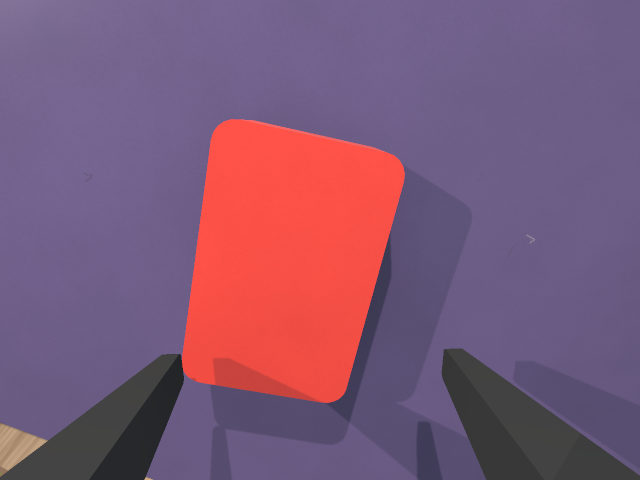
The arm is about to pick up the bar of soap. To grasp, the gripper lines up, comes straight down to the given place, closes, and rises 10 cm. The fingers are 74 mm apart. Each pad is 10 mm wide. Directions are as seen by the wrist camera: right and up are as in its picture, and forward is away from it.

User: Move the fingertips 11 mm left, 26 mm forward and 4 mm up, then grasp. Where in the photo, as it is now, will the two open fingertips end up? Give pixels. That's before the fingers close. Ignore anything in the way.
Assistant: (178, 331) and (388, 328)

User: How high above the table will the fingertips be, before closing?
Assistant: 5 mm

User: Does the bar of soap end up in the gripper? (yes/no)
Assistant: yes

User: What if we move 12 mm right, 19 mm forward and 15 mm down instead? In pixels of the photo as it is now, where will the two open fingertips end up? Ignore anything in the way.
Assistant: (239, 392) and (460, 387)

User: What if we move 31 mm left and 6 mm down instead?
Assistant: (74, 388) and (336, 383)

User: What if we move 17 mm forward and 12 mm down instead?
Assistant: (200, 388) and (426, 383)

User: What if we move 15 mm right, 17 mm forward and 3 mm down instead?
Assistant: (247, 360) and (472, 356)

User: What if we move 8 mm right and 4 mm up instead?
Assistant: (211, 351) and (471, 346)
